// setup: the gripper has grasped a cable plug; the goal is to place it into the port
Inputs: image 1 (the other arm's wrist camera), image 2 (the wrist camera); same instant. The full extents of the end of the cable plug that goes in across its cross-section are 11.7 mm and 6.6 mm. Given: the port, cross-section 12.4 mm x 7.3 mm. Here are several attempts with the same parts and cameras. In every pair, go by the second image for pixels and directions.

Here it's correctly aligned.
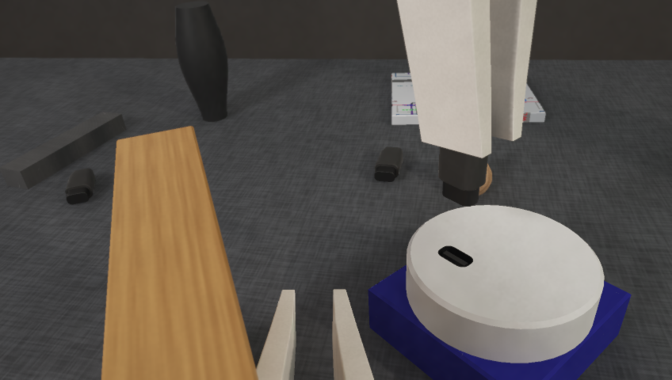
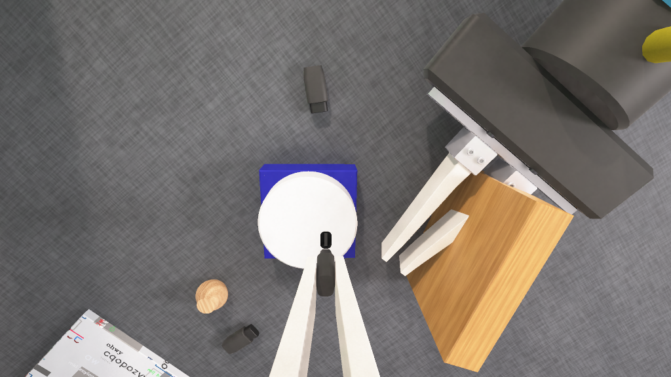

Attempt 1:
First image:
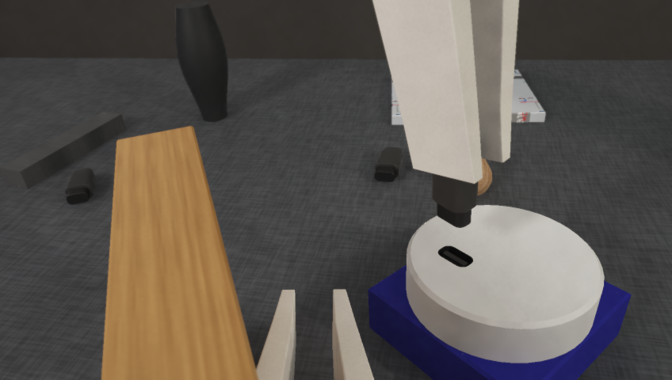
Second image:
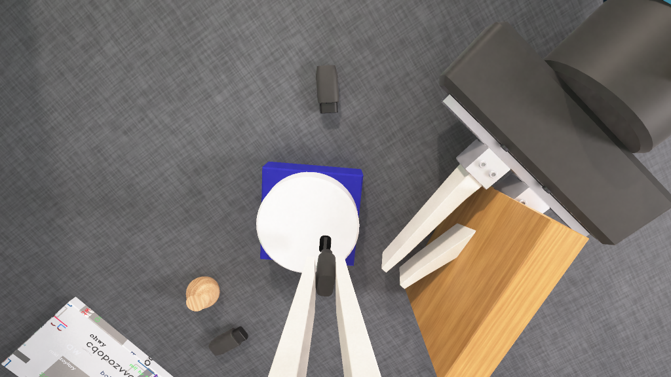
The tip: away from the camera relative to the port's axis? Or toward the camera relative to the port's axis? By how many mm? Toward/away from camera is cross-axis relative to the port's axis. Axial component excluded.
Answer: 1.1 mm away

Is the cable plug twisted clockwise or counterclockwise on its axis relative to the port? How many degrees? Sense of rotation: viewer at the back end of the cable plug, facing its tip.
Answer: 5° clockwise

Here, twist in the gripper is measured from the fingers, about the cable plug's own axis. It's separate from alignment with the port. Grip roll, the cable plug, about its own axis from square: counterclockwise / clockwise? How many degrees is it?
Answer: 9° clockwise
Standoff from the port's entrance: 16.0 mm

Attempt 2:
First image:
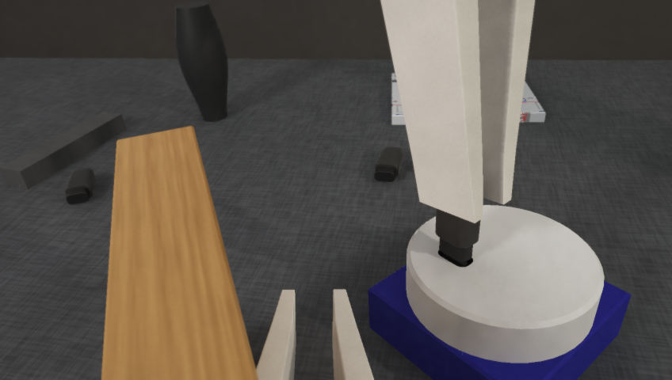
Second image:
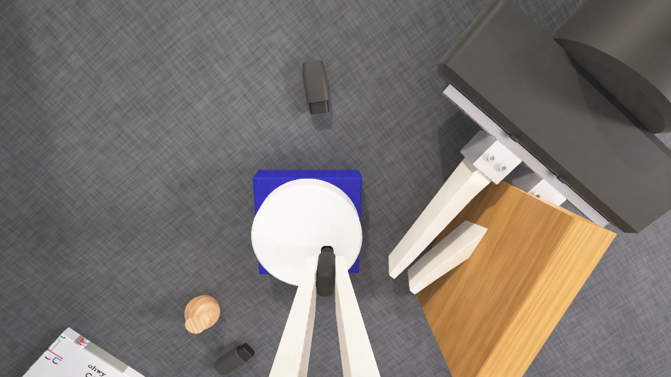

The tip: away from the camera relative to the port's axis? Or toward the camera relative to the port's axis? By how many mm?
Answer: 0.1 mm away

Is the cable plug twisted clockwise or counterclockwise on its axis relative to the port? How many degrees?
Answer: 3° clockwise

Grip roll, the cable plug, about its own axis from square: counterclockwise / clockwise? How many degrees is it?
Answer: 3° clockwise
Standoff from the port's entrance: 1.5 mm

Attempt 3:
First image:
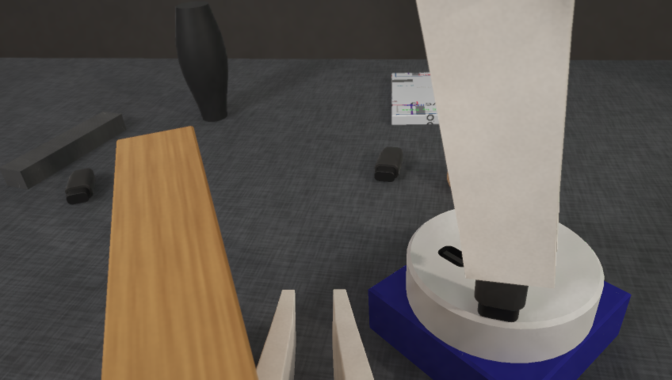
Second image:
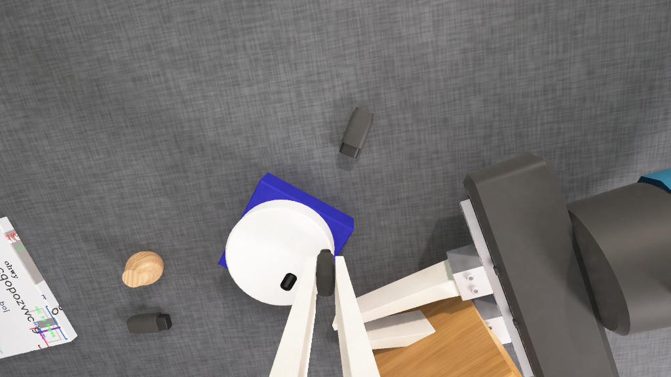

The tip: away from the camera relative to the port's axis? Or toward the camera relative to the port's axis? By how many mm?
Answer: 21.6 mm toward

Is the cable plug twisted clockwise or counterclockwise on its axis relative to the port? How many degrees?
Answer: 30° counterclockwise

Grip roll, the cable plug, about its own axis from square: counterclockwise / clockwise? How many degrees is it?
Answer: 2° counterclockwise
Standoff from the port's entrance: 0.4 mm

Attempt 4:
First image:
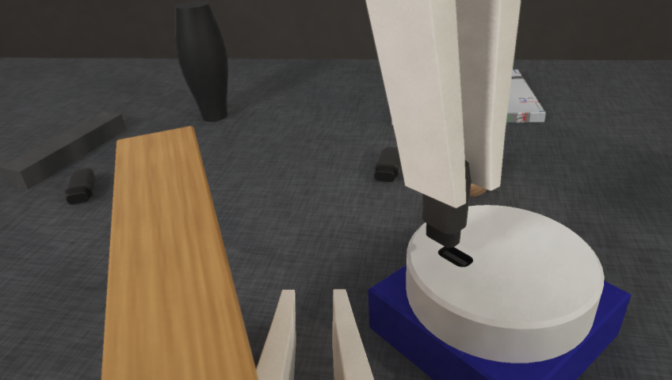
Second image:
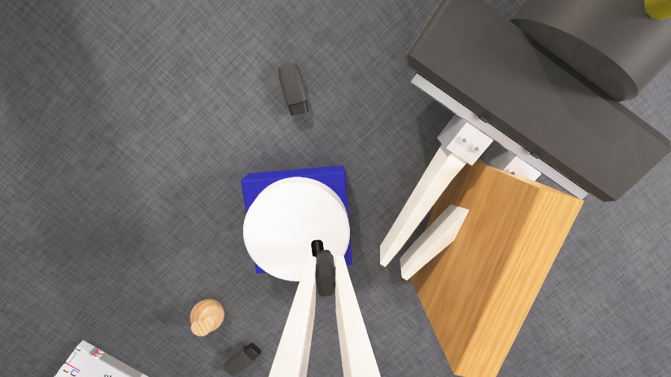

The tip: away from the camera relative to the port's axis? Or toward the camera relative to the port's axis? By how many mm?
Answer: 1.5 mm away

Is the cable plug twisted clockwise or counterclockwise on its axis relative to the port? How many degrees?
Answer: 1° counterclockwise

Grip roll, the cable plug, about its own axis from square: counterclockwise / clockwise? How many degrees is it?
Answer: 6° counterclockwise
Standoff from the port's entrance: 9.3 mm

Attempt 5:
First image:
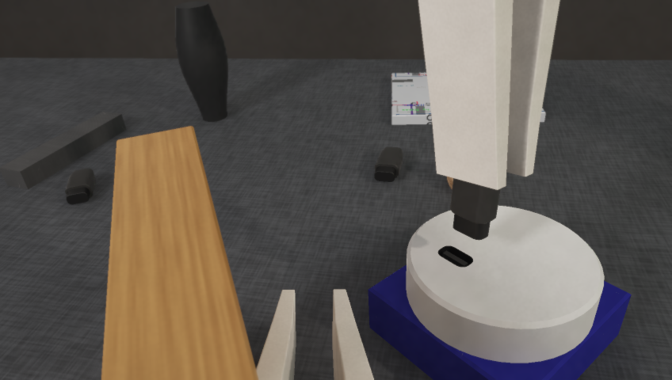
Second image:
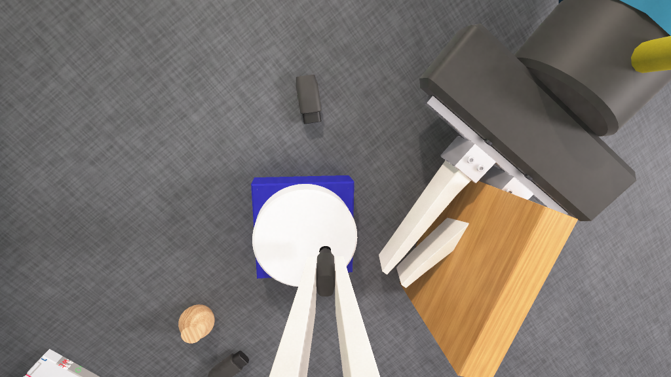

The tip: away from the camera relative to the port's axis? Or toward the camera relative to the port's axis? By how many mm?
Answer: 4.5 mm toward

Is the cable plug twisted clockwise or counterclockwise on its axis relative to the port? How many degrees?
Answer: 0°

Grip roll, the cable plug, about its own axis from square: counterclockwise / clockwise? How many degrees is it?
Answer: 0°
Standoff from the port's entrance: 12.5 mm
